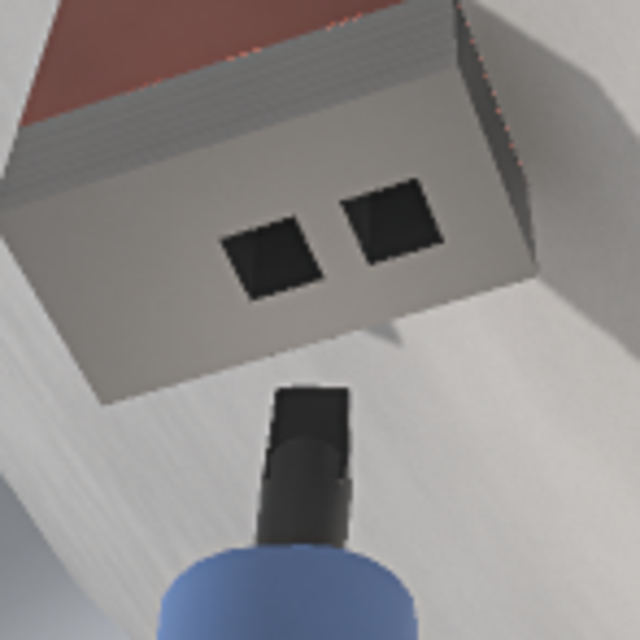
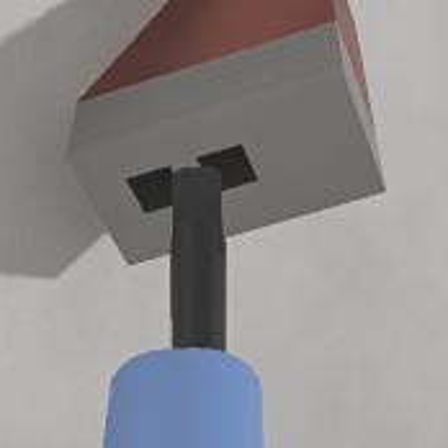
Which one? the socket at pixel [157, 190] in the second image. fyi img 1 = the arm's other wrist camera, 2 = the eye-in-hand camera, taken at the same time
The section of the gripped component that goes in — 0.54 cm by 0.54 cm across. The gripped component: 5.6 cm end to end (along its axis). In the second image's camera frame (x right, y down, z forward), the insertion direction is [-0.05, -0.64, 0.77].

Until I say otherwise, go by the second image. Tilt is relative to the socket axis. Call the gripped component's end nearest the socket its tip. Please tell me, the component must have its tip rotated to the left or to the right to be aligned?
To the right.

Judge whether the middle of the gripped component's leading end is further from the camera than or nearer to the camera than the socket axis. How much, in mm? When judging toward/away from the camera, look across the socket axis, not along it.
Nearer, 10.1 mm

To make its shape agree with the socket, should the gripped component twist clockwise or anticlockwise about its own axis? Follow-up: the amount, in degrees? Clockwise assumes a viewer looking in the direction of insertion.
Anticlockwise, 20 deg

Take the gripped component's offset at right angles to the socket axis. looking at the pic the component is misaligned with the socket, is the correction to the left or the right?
to the left

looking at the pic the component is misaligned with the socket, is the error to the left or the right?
to the right

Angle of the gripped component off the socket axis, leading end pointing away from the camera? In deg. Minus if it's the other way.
-7

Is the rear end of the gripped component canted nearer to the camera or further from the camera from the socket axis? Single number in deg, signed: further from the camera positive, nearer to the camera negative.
7
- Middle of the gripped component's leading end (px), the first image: (315, 405)
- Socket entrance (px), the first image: (392, 222)
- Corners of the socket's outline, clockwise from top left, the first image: (339, 201), (417, 177), (444, 242), (368, 266)
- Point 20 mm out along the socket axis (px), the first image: (393, 385)
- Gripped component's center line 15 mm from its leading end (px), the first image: (303, 522)
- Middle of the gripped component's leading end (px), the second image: (197, 176)
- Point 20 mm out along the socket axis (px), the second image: (148, 296)
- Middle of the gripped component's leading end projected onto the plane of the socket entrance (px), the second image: (199, 128)
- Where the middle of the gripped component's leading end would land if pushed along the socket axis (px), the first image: (319, 326)

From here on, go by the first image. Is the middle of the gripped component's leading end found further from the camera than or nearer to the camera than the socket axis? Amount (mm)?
Further, 9.8 mm

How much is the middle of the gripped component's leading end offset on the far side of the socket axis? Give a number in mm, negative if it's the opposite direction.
9.8
